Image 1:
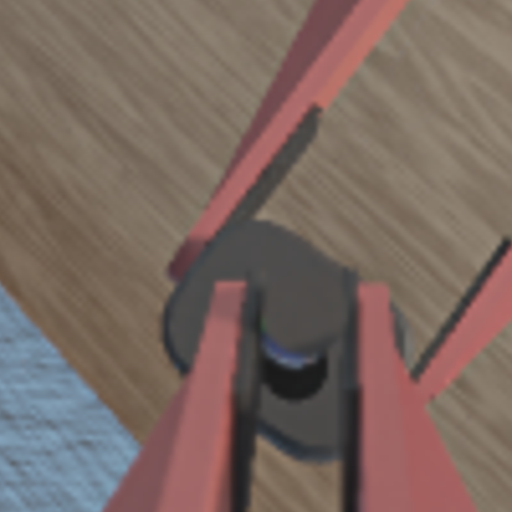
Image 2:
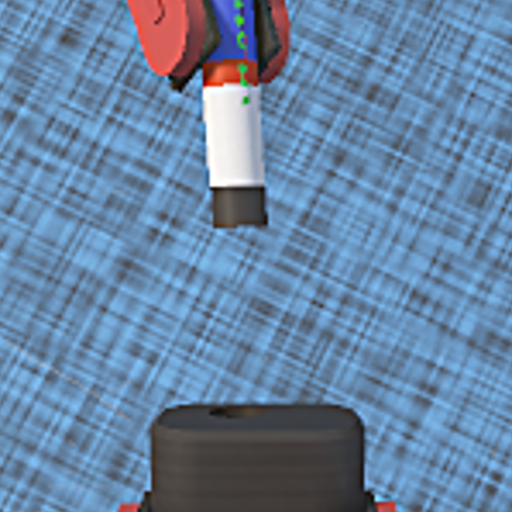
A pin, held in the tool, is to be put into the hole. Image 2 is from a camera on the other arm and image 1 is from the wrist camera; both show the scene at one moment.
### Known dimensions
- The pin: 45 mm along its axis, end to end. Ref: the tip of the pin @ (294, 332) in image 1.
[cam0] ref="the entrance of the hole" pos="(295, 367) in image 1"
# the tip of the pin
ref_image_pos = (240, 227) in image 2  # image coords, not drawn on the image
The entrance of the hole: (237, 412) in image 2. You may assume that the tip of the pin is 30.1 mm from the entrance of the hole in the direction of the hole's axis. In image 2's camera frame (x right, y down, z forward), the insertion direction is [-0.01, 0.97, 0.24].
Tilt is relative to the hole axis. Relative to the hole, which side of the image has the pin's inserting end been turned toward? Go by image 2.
Right
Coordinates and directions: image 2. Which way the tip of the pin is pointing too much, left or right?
It points too much to the right.
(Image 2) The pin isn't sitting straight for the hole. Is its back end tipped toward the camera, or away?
Away
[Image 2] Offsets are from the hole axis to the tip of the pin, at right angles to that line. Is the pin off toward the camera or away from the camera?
toward the camera
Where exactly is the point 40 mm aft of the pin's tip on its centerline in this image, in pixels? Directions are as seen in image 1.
(303, 315)
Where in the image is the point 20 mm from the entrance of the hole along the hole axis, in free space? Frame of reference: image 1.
(294, 353)
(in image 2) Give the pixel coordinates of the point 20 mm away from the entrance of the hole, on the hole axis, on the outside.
(235, 290)
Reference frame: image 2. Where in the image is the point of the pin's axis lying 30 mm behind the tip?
(226, 27)
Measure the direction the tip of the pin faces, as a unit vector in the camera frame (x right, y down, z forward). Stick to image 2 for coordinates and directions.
[0.05, 0.98, 0.21]
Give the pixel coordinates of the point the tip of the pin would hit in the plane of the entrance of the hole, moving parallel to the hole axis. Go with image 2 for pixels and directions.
(243, 413)
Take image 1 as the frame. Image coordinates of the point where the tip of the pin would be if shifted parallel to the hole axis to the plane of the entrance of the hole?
(295, 355)
